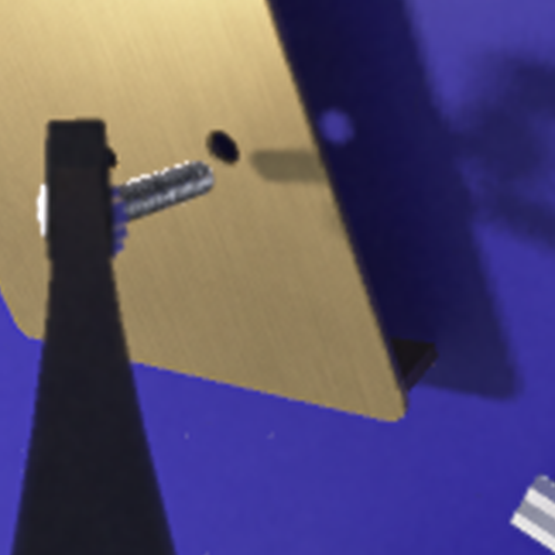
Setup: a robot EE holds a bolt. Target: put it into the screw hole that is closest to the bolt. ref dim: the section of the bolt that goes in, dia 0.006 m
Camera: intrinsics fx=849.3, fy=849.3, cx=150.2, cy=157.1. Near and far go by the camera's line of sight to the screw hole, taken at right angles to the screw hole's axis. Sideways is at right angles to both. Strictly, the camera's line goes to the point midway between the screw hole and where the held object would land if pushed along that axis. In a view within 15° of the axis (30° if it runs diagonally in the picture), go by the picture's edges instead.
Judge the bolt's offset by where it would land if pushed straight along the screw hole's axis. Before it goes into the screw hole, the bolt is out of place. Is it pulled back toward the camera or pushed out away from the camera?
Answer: Pulled back
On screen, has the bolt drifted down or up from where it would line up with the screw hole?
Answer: Down
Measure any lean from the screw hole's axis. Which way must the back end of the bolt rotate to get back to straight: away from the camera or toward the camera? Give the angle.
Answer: Away from the camera, 12°
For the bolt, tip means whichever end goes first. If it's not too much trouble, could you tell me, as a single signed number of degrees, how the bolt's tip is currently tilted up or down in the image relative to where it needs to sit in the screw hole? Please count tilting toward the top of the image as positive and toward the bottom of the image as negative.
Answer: -11°
